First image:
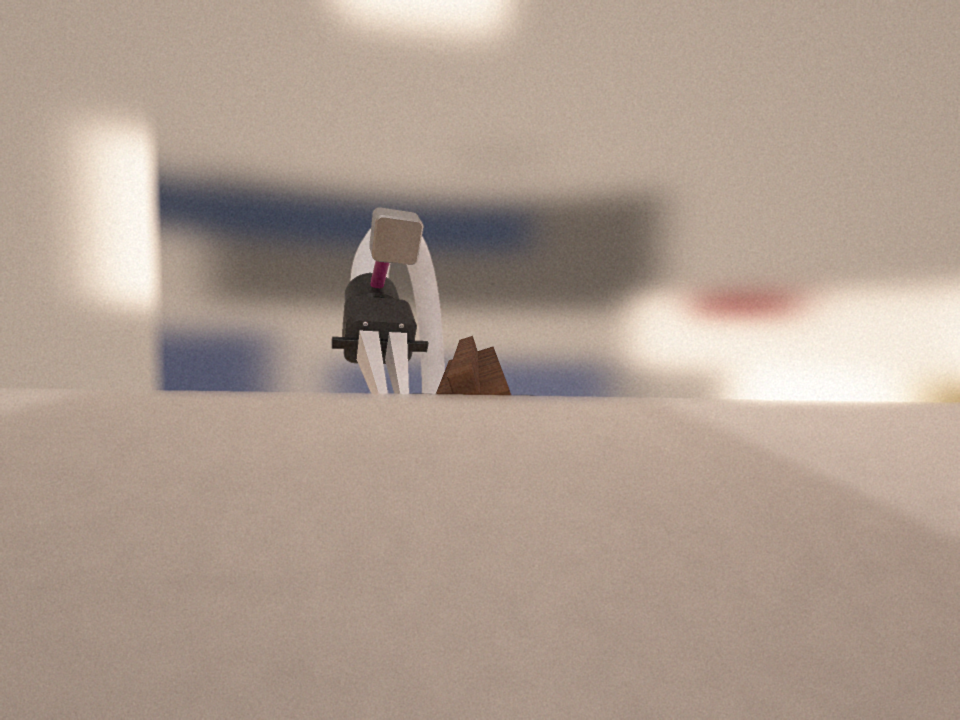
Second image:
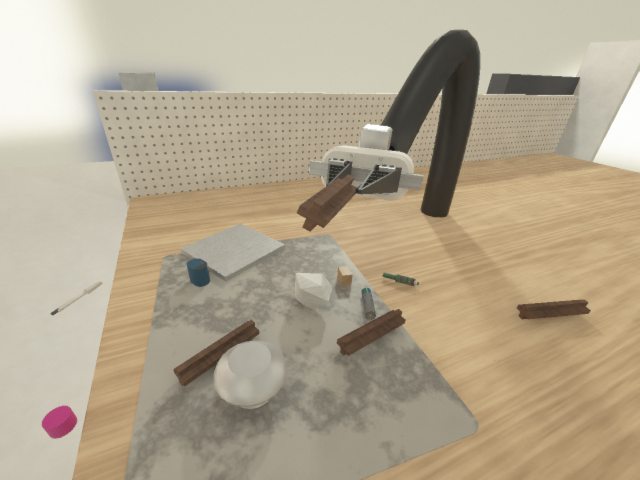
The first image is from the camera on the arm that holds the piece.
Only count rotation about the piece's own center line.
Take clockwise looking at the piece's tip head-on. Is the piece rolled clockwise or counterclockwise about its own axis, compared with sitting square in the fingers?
clockwise
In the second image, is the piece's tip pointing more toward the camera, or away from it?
toward
